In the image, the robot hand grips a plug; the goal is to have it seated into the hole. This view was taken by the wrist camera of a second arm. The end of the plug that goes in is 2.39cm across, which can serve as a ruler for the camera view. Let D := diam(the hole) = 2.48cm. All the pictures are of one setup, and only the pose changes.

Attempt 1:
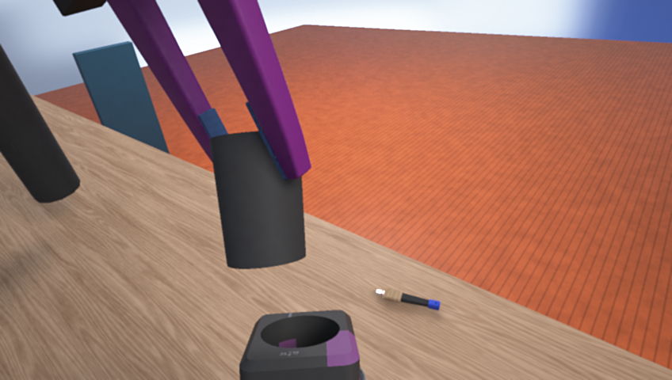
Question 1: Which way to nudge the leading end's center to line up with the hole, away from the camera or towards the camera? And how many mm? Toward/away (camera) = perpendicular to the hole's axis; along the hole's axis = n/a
away, 8.0 mm

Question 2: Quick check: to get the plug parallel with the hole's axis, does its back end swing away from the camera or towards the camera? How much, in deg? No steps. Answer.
towards, 2°

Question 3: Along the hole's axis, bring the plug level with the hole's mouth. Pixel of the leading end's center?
[271, 344]

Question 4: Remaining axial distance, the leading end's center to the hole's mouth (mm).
25.0 mm

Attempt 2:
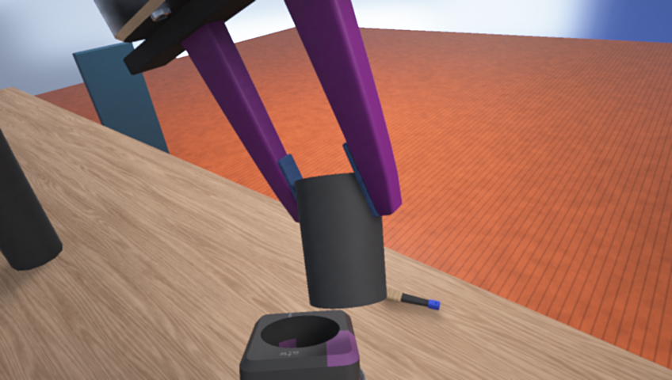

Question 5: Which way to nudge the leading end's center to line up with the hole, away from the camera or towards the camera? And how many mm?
away, 10.2 mm

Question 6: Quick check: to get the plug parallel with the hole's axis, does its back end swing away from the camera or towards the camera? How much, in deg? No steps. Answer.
towards, 8°

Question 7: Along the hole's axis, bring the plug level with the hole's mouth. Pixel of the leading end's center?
[349, 341]

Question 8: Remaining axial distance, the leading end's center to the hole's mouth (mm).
12.4 mm

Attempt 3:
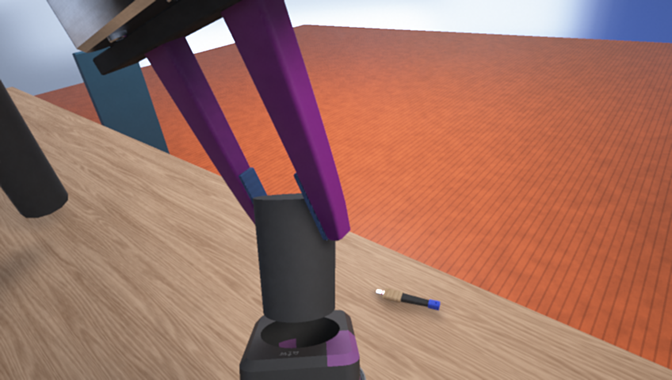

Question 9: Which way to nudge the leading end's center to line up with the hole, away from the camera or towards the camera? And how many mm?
0.0 mm

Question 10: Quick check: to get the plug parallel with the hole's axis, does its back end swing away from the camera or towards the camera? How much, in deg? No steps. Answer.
0°

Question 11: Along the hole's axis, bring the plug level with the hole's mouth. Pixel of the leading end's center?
[300, 330]

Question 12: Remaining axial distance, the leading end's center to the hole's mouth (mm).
6.9 mm

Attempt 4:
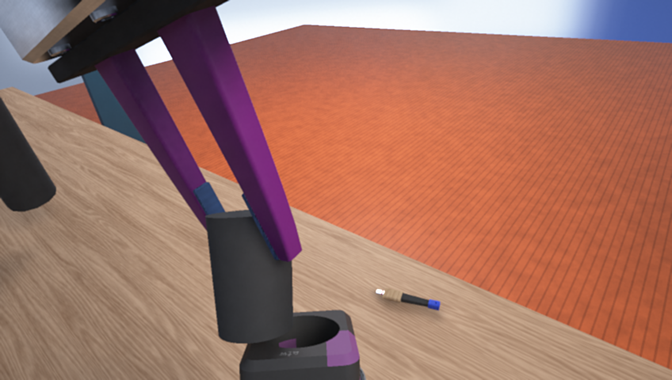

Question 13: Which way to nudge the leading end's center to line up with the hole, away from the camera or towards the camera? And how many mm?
away, 0.9 mm

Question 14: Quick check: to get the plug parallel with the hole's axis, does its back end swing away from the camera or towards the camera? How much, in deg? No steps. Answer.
towards, 1°

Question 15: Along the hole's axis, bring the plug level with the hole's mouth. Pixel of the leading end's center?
[256, 336]

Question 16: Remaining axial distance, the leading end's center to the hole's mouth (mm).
2.6 mm

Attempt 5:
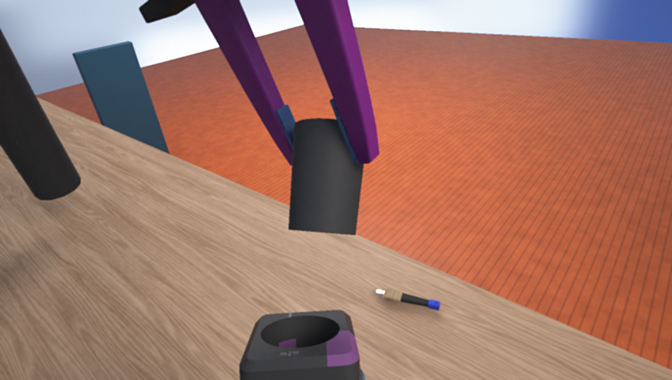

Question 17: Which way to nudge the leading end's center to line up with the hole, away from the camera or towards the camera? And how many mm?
towards, 8.0 mm

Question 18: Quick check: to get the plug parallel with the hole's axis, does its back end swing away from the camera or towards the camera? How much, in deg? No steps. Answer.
towards, 9°

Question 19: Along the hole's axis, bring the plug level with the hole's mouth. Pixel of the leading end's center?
[325, 318]

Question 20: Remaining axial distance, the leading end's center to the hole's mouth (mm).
29.2 mm

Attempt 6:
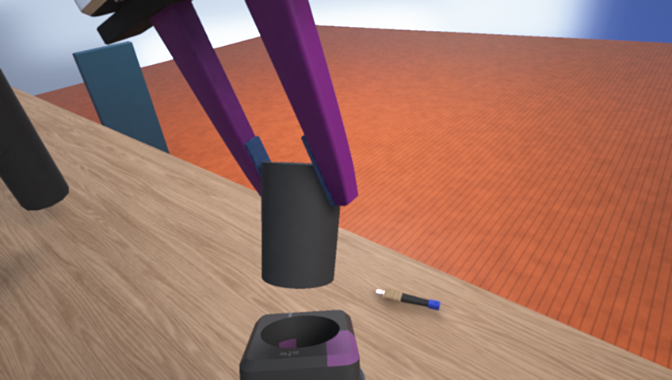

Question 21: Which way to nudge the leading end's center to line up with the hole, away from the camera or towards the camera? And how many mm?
0.0 mm

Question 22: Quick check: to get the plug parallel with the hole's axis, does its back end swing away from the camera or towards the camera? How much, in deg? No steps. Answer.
away, 2°

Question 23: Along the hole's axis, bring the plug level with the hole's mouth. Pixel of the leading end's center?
[300, 330]

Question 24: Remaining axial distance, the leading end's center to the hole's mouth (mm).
17.0 mm

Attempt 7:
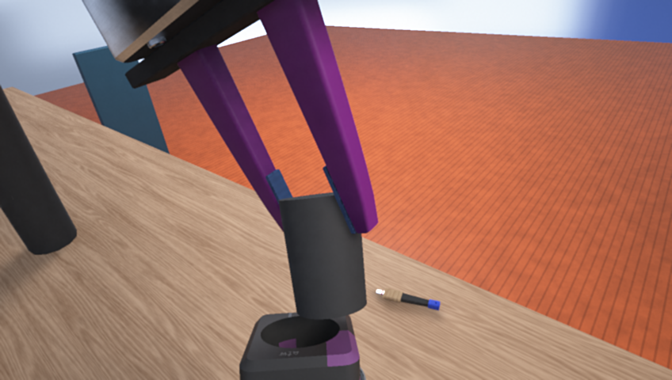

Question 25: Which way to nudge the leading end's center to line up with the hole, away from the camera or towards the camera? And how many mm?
towards, 0.6 mm

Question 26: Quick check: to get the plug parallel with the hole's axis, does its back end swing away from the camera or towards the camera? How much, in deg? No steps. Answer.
towards, 2°

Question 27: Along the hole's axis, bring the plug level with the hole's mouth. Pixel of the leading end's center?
[332, 327]

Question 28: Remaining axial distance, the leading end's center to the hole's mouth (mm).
6.8 mm

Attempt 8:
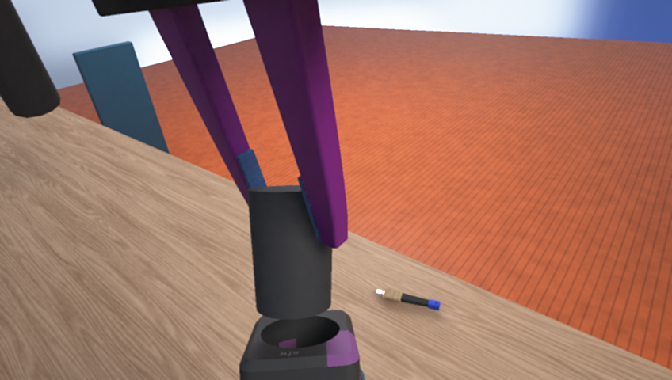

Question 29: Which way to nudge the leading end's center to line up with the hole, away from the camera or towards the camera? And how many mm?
away, 4.0 mm

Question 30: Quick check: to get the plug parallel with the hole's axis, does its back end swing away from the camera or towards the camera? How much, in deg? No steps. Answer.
away, 1°

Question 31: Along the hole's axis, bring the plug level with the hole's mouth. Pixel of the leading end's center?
[295, 335]

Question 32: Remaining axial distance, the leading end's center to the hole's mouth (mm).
9.7 mm
